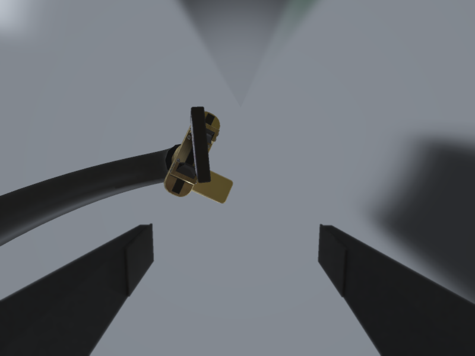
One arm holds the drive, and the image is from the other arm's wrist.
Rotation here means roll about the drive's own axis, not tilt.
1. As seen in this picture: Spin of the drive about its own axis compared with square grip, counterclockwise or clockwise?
counterclockwise
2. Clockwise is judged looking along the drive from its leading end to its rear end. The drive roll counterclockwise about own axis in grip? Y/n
yes
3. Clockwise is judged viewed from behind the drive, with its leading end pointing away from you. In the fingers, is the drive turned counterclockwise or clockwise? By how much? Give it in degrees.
clockwise, 30°
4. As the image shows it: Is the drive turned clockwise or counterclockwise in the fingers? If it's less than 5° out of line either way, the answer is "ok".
counterclockwise
